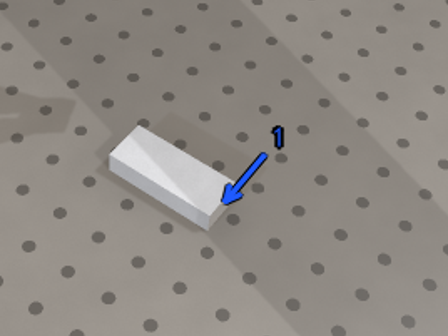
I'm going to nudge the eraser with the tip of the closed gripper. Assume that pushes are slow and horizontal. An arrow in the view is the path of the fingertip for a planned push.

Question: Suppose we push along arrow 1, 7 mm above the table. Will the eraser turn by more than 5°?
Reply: Yes
